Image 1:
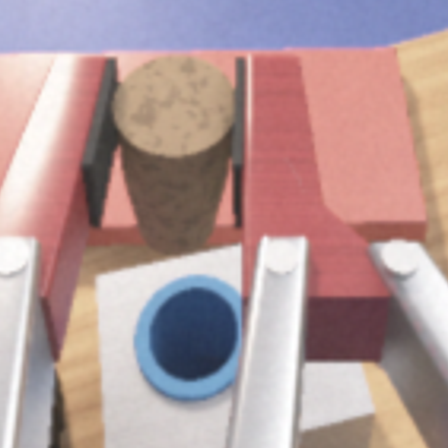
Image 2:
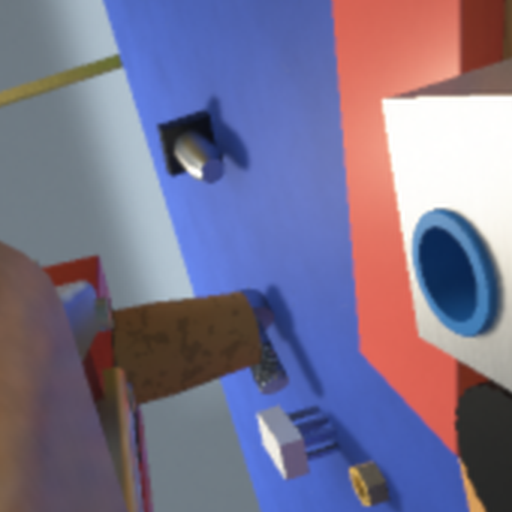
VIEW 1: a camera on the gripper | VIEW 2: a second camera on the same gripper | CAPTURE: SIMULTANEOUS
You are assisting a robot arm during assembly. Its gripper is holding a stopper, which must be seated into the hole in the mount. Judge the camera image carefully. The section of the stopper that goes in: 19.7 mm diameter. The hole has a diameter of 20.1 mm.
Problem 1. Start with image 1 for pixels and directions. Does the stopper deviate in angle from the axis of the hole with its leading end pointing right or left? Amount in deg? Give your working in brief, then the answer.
Leading end at (176, 218)
30 mm back along its center line: (175, 124)
If it were straight, that would be at (161, 124)
The difference has a component of 14.0 px right
At about 5.84 px/mm, that's 14.0 / 5.84 = 2.4 mm
Its rear end leans asin(2.4 / 30) = 5° that way, so its leading end points left
Answer: left, 5 degrees

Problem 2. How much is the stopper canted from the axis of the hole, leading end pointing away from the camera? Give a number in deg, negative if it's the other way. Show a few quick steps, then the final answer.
If it were straight, the stopper would be seen about 31° from end-on
It's seen about 30° from end-on
Its rear end leans 31 - 30 = 1° toward the camera, so its leading end points away from the camera
Answer: +1

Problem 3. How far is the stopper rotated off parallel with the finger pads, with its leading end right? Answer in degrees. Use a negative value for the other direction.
-3

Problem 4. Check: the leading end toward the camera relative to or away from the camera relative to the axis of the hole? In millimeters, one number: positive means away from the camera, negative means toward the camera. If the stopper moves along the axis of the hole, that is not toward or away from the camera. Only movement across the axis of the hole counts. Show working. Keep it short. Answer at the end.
Image 1: leading end at (176, 218), hole at (193, 332)
Image 2: leading end at (248, 328), hole at (446, 274)
Let g be the gap along the axis, d the offset away from image 1's camera, and s the offset to the right in image 1
s ≈ 0.3 mm
In image 1 it looks 20.1 mm out along the axis: 0.41 g + 0.91 d = 20.1
In image 2 it looks 37.5 mm out along the axis: 0.89 g + 0.41 d - 0.17 s = 37.5
Solving: g = 40.4 mm, d = 3.9 mm
Answer: +3.9
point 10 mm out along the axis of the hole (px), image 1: (190, 311)
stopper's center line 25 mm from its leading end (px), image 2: (130, 356)
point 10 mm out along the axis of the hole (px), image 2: (398, 289)
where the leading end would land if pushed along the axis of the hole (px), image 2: (435, 269)
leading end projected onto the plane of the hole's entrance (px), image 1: (192, 314)
